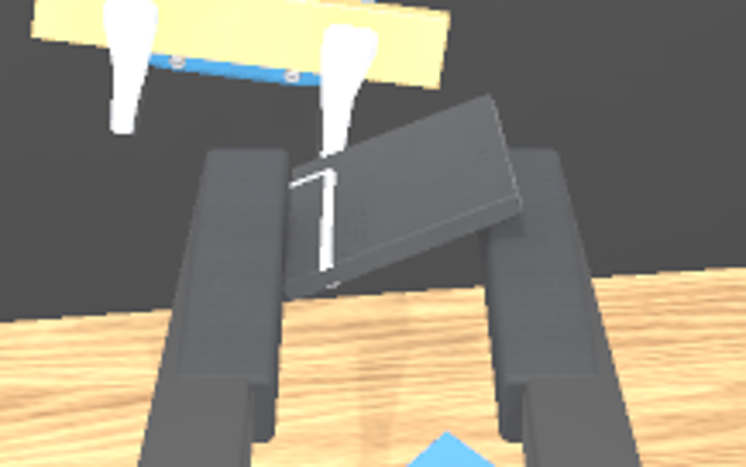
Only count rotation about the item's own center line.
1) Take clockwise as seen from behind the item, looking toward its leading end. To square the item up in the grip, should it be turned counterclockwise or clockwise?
clockwise
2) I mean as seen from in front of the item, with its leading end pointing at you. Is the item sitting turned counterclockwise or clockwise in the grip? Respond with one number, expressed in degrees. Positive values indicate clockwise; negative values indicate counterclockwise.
+21.2
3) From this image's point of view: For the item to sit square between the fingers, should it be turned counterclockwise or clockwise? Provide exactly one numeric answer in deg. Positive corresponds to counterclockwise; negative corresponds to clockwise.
-21.2
